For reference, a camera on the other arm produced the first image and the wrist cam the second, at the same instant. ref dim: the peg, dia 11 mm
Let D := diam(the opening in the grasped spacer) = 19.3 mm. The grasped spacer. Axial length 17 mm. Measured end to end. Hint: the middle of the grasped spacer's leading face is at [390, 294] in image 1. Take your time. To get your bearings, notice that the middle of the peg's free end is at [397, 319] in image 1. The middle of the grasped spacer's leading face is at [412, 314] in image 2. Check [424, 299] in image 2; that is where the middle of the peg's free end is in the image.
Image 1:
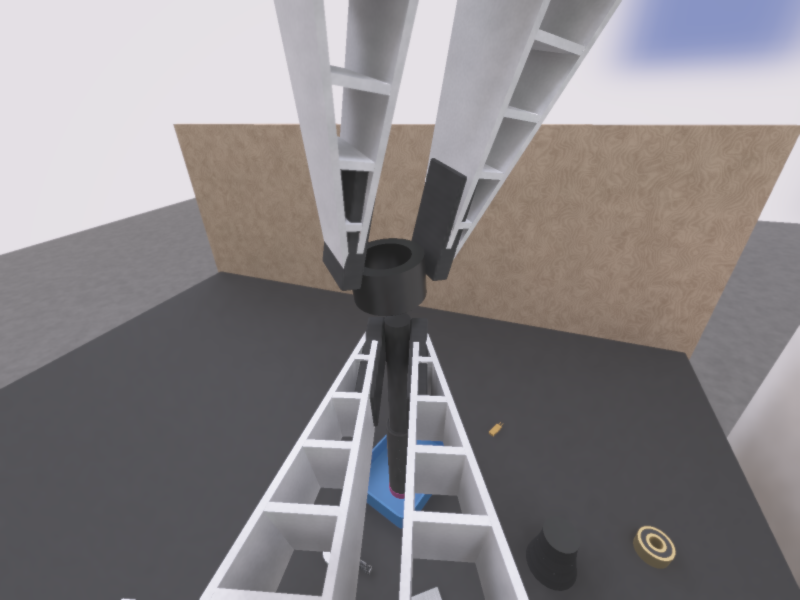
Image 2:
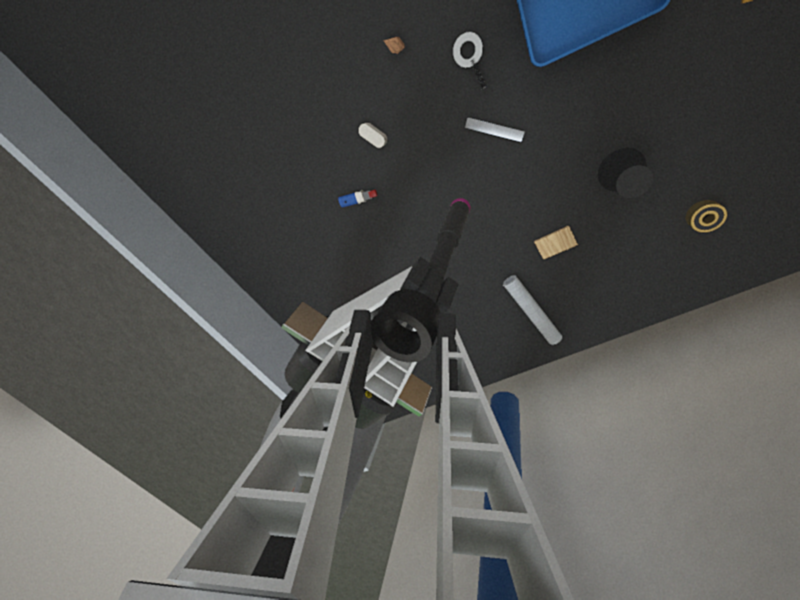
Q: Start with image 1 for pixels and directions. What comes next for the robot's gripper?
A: Tilt the grasped spacer's back end 5 degrees right and 3 degrees away from the camera, pivoting on its leading end. Then guide it straight on.
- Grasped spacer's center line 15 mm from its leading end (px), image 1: [385, 260]
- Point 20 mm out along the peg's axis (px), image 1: [396, 276]
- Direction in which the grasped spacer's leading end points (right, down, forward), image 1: [0.10, 0.81, 0.58]
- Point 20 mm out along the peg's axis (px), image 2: [415, 324]
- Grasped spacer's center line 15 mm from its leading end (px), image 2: [401, 334]
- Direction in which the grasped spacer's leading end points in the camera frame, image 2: [0.36, -0.55, 0.75]
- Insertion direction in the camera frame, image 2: [0.27, -0.56, 0.78]
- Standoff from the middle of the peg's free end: 13.1 mm
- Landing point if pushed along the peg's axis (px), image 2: [419, 298]
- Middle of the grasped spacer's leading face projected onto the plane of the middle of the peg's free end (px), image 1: [391, 321]
